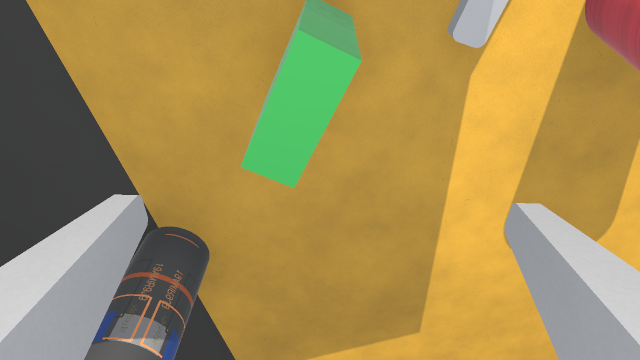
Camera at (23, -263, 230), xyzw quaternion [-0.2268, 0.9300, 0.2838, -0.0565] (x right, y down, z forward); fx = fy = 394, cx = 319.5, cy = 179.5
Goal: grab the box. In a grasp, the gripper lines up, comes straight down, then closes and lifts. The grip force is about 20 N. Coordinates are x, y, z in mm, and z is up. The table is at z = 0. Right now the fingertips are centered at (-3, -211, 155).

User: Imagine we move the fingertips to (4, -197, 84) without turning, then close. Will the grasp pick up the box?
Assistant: No.

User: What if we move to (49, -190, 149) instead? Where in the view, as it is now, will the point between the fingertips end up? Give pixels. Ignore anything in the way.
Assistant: (99, 178)

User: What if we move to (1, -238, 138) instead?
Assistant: (364, 81)

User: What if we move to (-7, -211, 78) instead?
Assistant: (335, 96)

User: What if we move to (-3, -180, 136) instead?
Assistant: (281, 240)
